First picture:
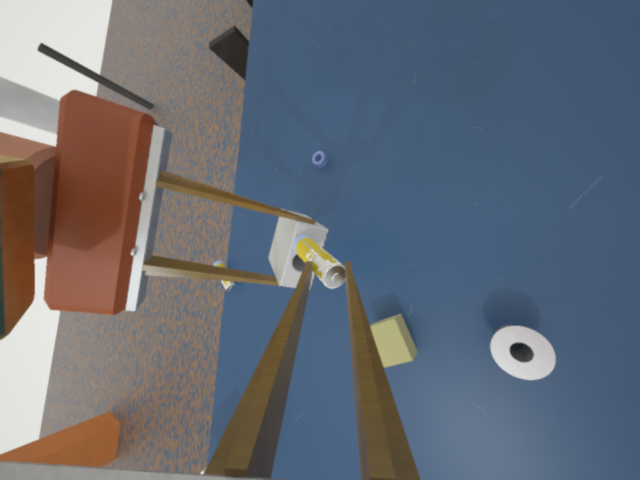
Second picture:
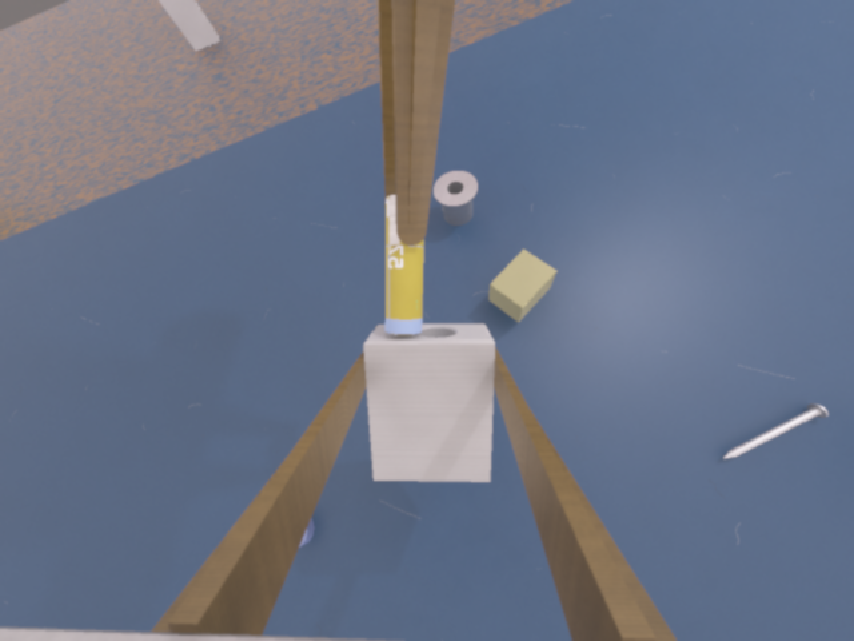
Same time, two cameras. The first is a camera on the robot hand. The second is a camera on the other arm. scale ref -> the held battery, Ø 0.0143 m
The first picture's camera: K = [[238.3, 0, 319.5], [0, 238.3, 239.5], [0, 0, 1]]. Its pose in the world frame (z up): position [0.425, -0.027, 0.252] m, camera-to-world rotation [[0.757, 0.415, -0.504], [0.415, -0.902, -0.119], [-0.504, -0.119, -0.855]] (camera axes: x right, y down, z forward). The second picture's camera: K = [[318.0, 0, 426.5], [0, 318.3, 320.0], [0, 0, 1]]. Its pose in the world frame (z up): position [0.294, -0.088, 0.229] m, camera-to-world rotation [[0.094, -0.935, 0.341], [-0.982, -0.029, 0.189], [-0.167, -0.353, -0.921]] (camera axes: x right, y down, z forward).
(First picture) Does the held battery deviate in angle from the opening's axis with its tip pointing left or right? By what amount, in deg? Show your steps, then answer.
Tip at (302, 244)
50 mm back along its center line: (335, 276)
If it were straight, that would be at (327, 272)
The difference has a component of 8.8 px right
At about 1.79 px/mm, that's 8.8 / 1.79 = 4.9 mm
Its rear end leans asin(4.9 / 50) = 6° that way, so its tip points left
Answer: left, 6°
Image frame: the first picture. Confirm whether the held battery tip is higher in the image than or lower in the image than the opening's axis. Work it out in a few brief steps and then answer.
Tip at (302, 244), opening at (302, 261)
Gap along the axis ≈ 1.3 mm
Pushed straight in, it lands at (301, 243)
Its miss has a component of 18.2 px up in the image
Scale that way ≈ 1.31 px/mm
Offset = 18.2 / 1.31 = 13.9 mm
Answer: higher
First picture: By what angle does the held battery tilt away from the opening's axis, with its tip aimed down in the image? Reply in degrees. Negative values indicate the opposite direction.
-4
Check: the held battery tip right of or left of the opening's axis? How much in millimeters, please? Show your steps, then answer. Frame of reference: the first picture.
Tip at (302, 244), opening at (302, 261)
Gap along the axis ≈ 1.3 mm
Pushed straight in, it lands at (301, 243)
Its miss has a component of 0.8 px left
Scale that way ≈ 1.35 px/mm
Offset = 0.8 / 1.35 = 0.6 mm
Answer: left, 0.6 mm
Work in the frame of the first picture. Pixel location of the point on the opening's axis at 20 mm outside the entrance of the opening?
(310, 272)
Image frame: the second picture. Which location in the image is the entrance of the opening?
(437, 331)
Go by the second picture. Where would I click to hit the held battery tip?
(403, 331)
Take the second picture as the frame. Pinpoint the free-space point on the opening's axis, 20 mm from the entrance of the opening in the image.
(436, 282)
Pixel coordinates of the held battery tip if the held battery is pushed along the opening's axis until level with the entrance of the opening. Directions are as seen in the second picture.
(403, 334)
